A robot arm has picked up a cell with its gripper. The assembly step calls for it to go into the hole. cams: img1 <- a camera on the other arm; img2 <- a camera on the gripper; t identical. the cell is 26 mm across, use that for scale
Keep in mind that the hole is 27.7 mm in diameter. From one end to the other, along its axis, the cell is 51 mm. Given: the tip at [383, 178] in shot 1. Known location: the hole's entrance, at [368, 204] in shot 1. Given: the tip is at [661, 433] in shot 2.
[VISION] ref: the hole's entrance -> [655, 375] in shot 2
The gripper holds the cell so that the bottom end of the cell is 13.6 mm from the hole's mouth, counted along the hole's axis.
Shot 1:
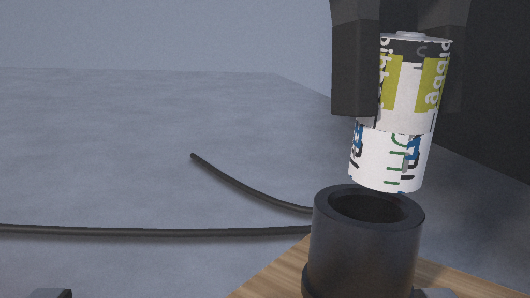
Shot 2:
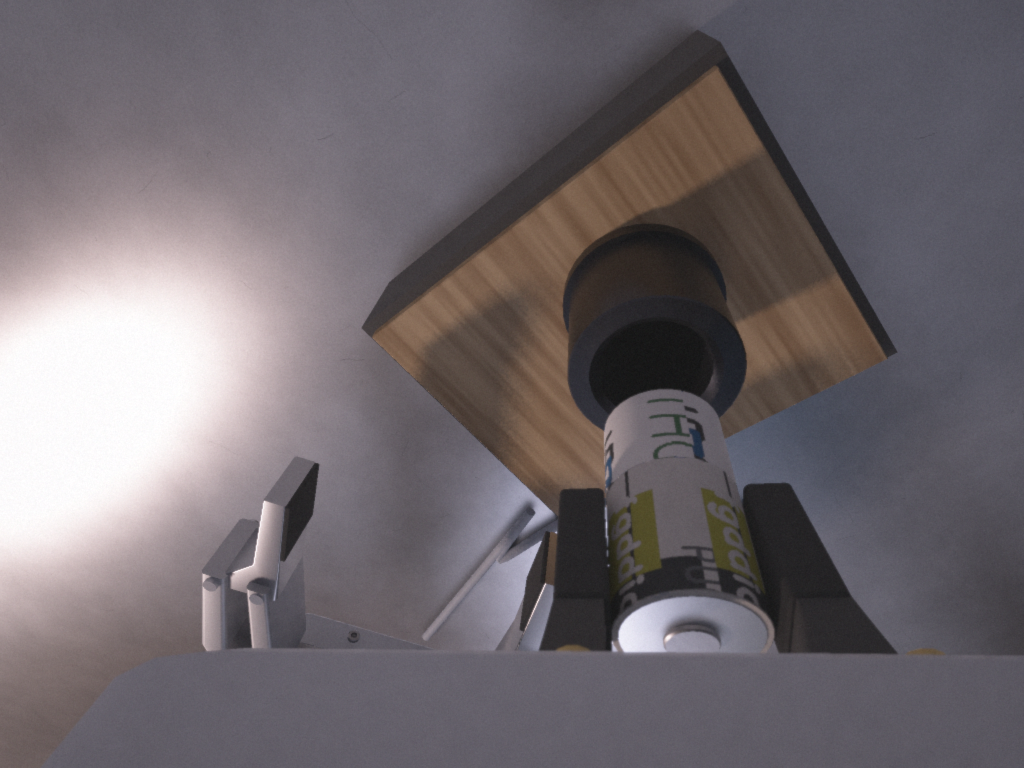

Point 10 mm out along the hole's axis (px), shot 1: [371, 180]
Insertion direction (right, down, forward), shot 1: [-0.05, 0.95, 0.30]
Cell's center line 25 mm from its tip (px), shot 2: [673, 518]
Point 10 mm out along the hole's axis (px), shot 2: [659, 399]
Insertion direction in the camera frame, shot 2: [0.09, -0.56, 0.82]
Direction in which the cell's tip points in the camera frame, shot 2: [0.10, -0.61, 0.79]
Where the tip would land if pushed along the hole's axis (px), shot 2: [655, 398]
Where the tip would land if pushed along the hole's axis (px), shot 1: [378, 211]

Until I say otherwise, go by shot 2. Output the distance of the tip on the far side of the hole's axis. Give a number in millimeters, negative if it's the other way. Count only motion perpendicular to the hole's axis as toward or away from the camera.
6.7

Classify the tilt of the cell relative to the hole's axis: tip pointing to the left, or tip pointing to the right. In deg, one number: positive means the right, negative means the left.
1.0

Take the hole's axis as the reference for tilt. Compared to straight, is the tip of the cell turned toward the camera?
Yes

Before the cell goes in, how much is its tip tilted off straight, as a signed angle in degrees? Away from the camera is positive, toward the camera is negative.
-3.0°

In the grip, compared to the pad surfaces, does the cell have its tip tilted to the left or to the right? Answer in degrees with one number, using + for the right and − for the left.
0.8

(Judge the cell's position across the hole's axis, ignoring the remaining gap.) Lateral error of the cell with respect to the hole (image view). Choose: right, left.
Left

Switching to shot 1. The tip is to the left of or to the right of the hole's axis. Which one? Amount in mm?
4.3 mm right

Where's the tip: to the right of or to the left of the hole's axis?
Right

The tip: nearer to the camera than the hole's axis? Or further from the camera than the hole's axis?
Nearer

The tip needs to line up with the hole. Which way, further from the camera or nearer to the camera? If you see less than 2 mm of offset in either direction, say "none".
Further
